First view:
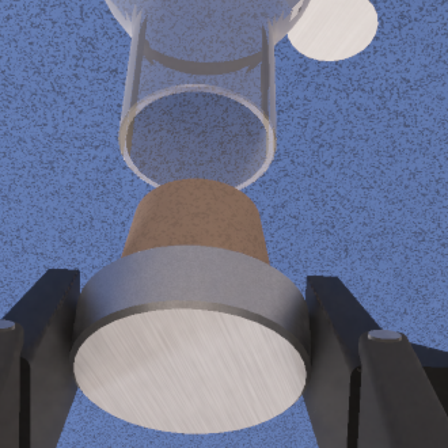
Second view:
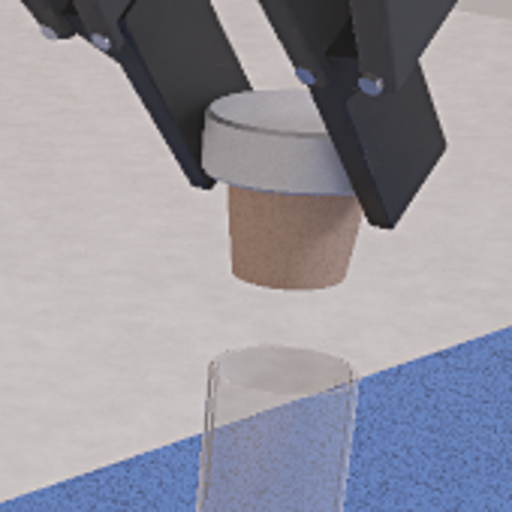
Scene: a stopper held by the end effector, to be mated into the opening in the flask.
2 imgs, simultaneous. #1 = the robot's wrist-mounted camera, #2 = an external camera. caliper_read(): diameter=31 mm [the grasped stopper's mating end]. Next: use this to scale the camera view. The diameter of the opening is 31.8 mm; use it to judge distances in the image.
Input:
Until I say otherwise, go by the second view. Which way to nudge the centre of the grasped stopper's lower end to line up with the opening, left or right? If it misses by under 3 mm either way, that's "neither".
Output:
neither
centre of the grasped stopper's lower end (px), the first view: [197, 221]
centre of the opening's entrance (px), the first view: [197, 145]
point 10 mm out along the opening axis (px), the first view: [195, 178]
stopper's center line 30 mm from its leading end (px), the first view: [191, 345]
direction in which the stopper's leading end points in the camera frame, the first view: [0.03, -0.73, 0.68]
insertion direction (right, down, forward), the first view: [0.03, -0.73, 0.68]
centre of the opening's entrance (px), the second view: [284, 369]
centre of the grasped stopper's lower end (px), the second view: [288, 273]
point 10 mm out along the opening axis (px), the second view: [288, 328]
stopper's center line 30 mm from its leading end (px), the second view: [302, 140]
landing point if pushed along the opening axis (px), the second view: [278, 369]
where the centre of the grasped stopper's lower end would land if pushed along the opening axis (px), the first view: [201, 142]
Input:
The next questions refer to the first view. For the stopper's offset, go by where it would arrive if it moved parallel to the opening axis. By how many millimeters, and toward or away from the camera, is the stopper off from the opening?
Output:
0.9 mm toward the camera.
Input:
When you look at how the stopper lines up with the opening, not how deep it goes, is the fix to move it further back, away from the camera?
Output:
Yes
